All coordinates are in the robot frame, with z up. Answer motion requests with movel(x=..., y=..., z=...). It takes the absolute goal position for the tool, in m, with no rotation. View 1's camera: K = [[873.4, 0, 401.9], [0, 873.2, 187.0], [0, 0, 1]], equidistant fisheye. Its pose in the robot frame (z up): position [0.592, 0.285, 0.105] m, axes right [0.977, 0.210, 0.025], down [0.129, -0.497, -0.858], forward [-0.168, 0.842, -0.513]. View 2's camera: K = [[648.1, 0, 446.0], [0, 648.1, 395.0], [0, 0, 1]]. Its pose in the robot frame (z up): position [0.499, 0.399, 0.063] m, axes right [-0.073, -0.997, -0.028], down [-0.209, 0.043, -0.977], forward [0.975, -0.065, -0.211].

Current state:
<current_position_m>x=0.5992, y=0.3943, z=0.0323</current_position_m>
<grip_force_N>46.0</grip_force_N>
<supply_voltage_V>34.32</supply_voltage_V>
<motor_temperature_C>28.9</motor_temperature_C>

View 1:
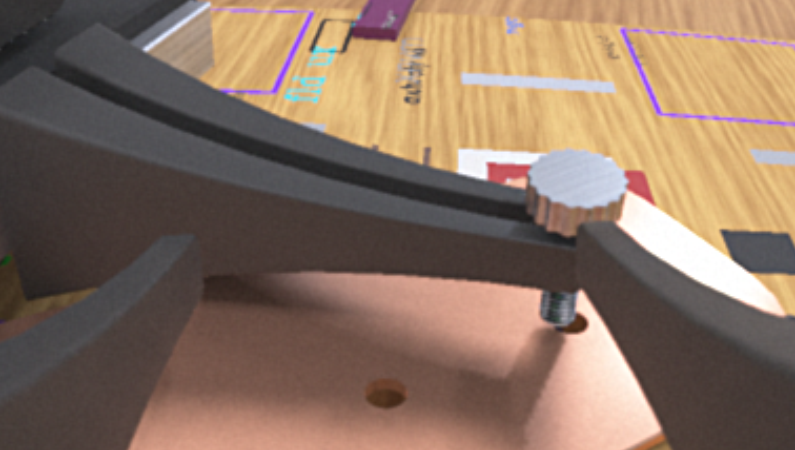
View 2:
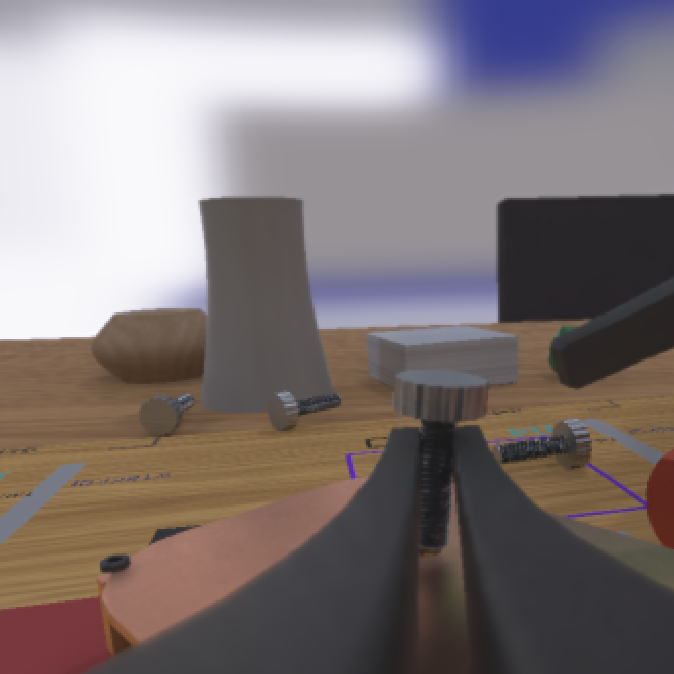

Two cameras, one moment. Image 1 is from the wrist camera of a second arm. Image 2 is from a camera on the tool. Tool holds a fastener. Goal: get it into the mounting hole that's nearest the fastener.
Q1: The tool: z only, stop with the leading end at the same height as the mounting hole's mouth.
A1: movel(x=0.5992, y=0.3943, z=0.0302)
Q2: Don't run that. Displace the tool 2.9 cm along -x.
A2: movel(x=0.5702, y=0.3943, z=0.0323)
